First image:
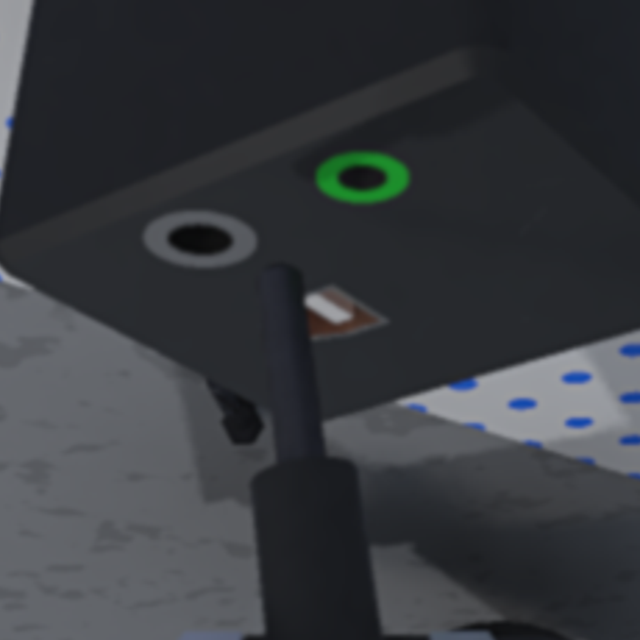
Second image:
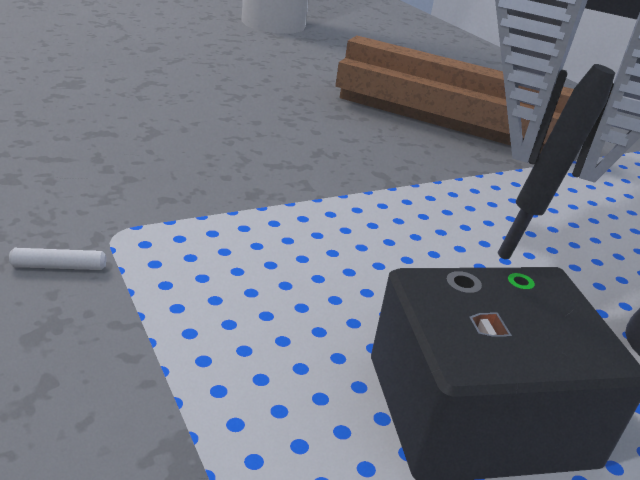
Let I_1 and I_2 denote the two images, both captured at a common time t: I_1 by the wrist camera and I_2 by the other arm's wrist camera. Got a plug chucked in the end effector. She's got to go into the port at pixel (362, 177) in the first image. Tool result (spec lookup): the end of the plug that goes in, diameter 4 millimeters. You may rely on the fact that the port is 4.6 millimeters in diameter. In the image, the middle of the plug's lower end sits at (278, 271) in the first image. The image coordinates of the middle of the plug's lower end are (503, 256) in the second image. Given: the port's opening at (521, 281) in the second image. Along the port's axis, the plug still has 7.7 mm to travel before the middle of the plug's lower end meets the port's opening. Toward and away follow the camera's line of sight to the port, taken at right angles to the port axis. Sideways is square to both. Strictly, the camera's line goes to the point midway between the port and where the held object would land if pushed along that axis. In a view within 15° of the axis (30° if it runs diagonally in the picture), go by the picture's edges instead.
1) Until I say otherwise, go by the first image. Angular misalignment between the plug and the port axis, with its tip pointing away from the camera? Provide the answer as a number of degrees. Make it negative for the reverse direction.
0.7

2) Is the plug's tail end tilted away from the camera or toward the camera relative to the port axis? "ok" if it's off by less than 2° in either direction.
ok

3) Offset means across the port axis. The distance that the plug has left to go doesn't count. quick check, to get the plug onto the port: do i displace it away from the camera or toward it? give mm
toward the camera, 2.8 mm

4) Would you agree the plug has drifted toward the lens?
No

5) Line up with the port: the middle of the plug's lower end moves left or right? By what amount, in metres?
Right, 0.0070 m

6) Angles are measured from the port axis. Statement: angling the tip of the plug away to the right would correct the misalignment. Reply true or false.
true

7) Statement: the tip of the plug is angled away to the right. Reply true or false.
false

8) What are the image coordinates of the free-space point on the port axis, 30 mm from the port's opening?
(362, 525)

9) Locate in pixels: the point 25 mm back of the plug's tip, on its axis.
(315, 569)

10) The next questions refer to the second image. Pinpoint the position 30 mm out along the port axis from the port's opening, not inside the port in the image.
(552, 193)

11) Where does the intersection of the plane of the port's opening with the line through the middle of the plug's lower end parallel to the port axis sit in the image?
(496, 277)

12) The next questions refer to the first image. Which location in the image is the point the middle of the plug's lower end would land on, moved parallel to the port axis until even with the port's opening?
(281, 193)
